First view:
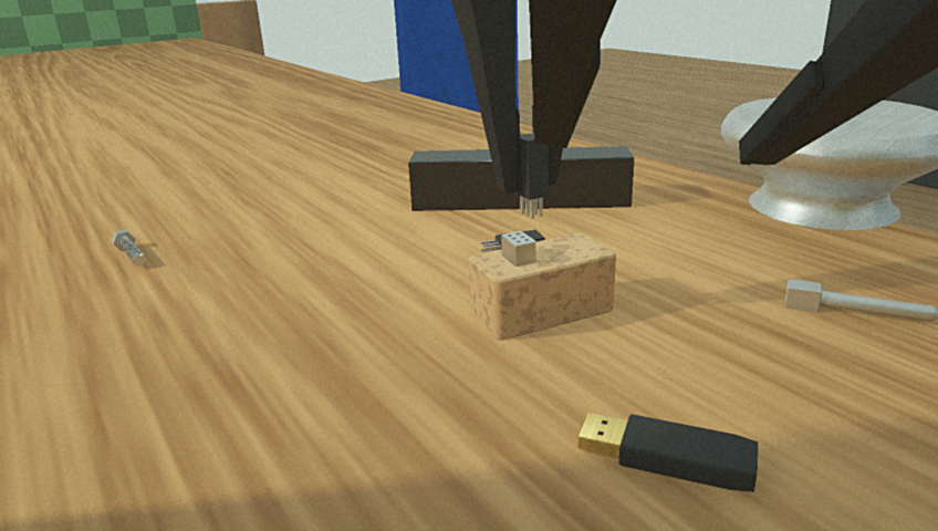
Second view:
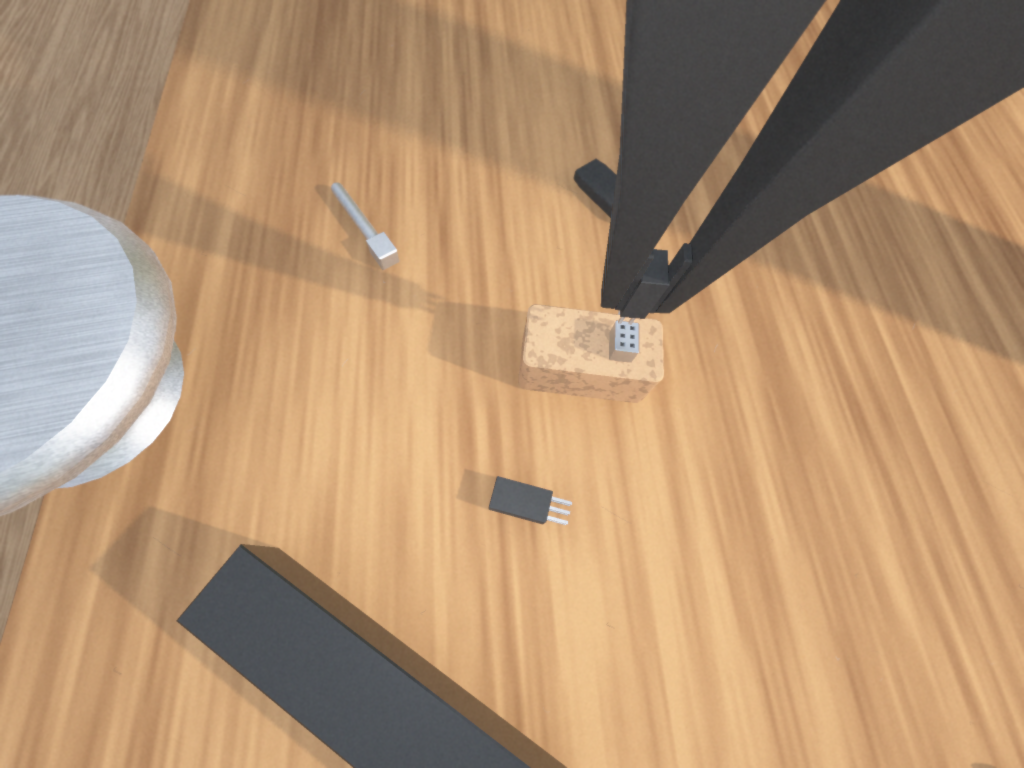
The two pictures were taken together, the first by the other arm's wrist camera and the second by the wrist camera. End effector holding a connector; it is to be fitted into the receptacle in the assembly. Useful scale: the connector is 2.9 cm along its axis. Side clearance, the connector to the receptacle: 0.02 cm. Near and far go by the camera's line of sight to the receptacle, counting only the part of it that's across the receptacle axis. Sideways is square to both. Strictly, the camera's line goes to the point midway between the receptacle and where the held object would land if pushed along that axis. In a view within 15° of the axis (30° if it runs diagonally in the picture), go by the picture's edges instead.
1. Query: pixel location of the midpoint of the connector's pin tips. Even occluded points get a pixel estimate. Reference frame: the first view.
[531, 215]
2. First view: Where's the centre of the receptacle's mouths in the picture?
[518, 237]
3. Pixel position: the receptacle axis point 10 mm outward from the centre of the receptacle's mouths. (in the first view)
[518, 212]
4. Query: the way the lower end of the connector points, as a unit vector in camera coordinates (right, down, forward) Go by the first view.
[0.06, 0.93, 0.36]
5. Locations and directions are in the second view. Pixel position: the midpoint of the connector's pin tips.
[624, 313]
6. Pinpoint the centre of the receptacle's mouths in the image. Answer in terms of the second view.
[627, 335]
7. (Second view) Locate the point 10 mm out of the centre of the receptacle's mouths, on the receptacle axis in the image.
[636, 321]
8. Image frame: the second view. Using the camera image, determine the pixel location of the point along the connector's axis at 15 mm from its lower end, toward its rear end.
[638, 291]
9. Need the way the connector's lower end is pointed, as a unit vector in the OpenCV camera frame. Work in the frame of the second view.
[-0.06, 0.32, 0.95]
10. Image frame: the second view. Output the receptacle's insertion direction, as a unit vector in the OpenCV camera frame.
[-0.07, 0.37, 0.93]
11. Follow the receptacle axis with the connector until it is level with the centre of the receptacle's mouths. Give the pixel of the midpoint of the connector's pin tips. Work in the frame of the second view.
[617, 326]
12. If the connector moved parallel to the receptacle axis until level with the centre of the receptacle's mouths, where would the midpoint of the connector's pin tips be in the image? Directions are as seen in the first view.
[531, 238]
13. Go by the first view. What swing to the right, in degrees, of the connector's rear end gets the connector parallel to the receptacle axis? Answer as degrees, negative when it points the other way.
2
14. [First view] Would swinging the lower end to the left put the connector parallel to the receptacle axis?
Yes
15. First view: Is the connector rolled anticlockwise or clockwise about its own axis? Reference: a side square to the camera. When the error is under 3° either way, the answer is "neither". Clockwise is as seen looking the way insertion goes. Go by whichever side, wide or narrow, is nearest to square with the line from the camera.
Anticlockwise
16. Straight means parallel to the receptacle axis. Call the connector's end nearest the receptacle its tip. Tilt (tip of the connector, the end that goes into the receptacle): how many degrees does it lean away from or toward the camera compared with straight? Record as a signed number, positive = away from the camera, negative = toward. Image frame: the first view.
-3°
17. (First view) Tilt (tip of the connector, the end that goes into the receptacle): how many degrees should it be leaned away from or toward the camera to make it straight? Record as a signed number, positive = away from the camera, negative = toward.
3°
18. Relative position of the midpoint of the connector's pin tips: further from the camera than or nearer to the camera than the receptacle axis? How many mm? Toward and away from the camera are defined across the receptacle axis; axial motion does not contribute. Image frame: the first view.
1 mm nearer
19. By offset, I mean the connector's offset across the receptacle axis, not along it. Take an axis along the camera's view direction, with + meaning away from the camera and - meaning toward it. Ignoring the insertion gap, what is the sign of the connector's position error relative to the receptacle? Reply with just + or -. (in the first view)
-
